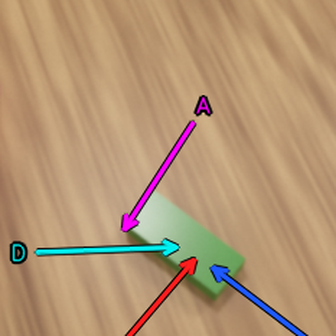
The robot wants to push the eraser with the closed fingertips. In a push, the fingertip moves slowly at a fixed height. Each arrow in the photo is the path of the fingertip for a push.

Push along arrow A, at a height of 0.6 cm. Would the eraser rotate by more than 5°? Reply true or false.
true
